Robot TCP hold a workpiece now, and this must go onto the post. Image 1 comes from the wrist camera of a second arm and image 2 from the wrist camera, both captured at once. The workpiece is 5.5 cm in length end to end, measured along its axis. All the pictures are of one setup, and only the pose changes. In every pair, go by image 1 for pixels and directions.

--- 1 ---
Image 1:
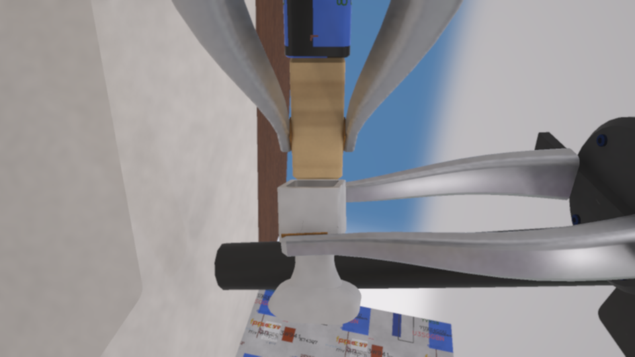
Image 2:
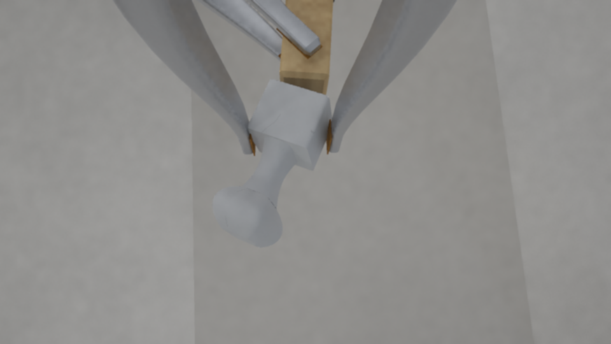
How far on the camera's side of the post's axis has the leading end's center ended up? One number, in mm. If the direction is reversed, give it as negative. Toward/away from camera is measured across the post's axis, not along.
-0.1
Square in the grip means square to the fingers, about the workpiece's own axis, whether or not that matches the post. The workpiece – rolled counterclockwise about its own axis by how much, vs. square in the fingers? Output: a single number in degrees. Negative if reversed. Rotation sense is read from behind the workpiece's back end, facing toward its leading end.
9
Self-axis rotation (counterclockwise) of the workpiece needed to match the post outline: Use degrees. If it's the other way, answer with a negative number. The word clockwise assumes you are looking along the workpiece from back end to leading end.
-9
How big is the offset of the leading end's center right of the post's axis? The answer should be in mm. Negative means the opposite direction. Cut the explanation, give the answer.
-1.7
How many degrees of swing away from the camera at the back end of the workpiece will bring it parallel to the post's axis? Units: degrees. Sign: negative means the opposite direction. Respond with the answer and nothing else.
19
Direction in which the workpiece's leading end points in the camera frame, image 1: [-0.02, -0.99, -0.13]

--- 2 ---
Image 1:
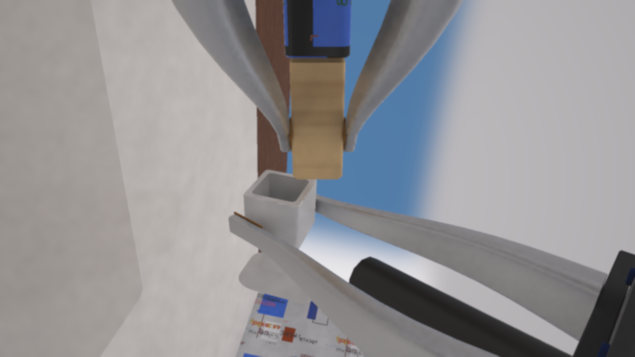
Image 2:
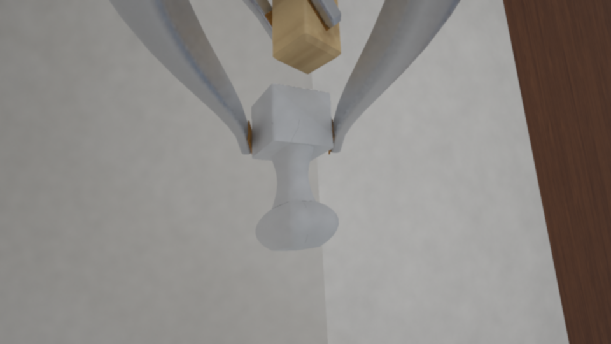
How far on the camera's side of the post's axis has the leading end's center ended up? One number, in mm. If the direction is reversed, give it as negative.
-5.1
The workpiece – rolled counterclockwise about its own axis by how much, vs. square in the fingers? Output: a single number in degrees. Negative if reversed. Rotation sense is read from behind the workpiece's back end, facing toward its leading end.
-24
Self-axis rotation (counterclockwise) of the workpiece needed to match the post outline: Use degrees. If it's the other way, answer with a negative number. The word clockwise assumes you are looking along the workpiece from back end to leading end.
-18
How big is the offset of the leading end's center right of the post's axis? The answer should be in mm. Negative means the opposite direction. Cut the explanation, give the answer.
-14.4
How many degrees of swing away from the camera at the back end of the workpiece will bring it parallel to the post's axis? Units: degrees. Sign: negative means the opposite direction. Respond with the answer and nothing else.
-3
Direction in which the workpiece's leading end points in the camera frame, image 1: [0.04, -0.87, -0.49]

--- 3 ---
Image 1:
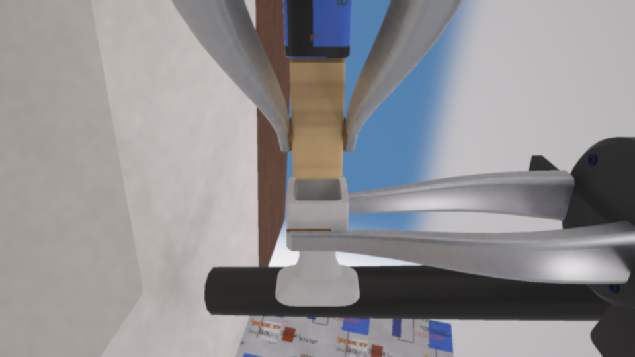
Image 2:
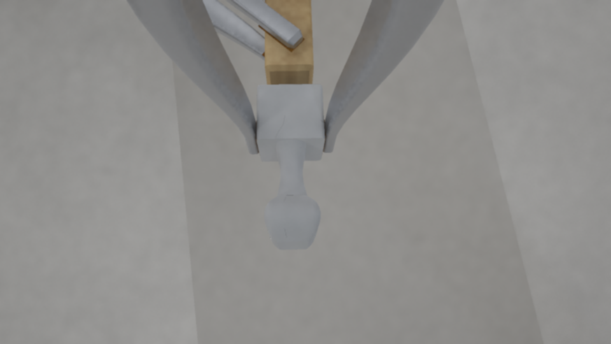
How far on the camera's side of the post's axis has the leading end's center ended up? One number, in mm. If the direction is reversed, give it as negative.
0.0
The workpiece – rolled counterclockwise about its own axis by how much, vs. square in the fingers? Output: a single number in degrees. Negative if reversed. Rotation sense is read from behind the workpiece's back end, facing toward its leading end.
0
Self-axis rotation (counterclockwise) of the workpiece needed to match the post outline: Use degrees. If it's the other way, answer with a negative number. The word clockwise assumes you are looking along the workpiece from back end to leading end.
0
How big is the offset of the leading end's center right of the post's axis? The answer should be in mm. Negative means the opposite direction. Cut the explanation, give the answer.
0.0
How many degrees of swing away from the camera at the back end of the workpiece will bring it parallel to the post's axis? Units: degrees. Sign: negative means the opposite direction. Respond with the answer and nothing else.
0
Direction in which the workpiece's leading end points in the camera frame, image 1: [0.00, -0.90, -0.44]

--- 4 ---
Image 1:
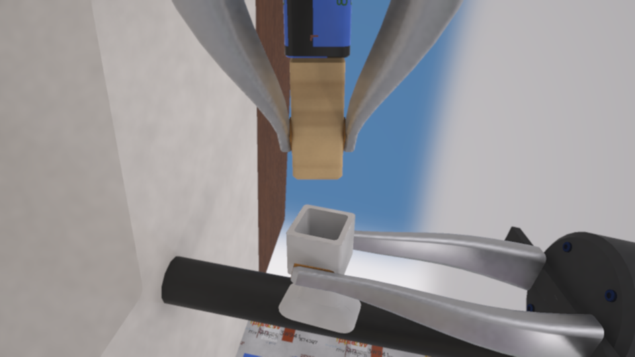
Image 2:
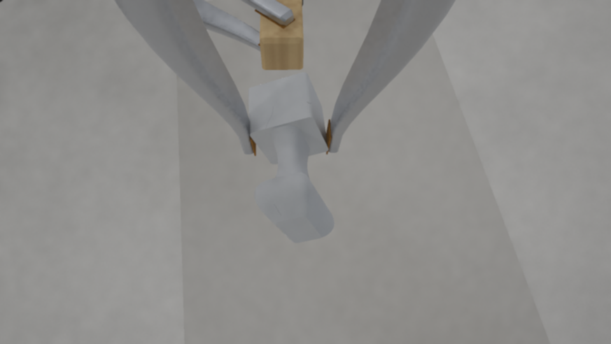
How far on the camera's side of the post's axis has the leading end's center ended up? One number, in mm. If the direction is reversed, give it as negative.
-1.6
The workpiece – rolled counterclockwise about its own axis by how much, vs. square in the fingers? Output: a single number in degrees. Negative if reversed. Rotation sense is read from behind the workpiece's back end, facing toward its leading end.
18
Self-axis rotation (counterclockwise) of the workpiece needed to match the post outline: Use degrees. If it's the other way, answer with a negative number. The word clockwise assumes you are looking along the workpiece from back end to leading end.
-18
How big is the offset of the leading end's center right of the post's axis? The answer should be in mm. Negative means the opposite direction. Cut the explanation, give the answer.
1.8
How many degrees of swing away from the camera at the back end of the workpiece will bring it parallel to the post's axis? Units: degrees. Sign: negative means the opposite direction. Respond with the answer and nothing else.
-4
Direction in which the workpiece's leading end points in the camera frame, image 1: [0.01, -0.87, -0.50]

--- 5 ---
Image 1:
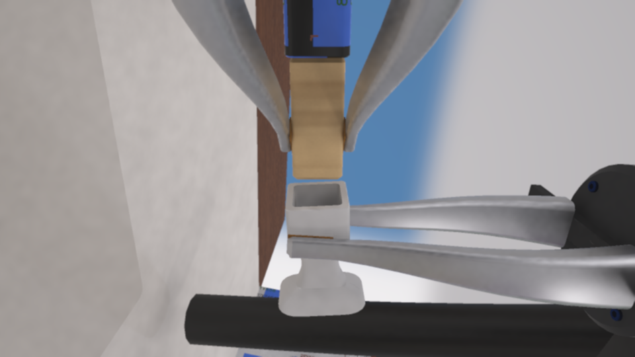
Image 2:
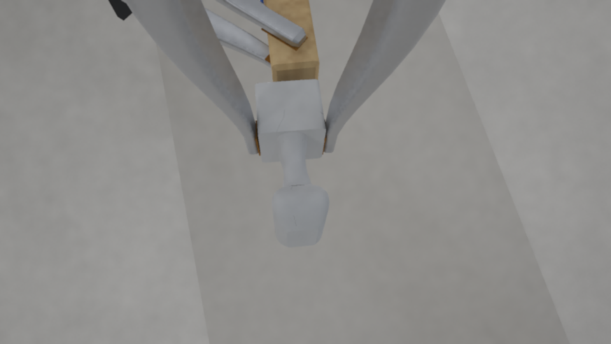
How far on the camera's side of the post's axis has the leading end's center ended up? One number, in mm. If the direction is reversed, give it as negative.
4.5
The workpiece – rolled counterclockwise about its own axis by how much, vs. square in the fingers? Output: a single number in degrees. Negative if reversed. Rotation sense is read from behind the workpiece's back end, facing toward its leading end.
-1
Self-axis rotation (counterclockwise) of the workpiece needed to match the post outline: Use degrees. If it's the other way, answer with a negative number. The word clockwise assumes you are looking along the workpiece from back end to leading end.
1
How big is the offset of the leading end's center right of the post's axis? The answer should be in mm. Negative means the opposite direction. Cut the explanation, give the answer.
-0.2
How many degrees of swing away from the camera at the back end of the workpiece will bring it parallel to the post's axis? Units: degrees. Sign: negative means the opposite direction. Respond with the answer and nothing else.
1
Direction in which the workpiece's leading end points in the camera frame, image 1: [-0.04, -0.91, -0.42]
